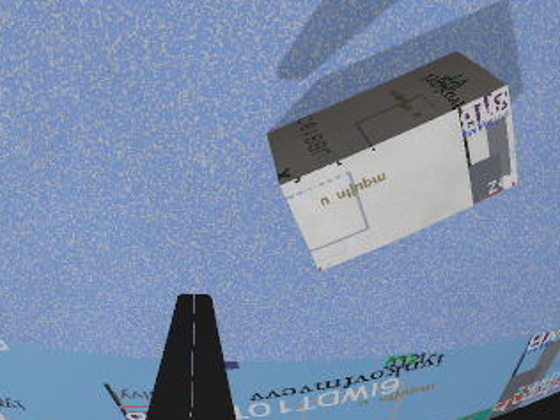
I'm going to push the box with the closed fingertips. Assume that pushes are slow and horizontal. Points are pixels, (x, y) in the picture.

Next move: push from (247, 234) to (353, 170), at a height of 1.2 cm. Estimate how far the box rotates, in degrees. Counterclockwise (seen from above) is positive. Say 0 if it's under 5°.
0

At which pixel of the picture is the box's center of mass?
(395, 158)

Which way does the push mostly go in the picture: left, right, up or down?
right
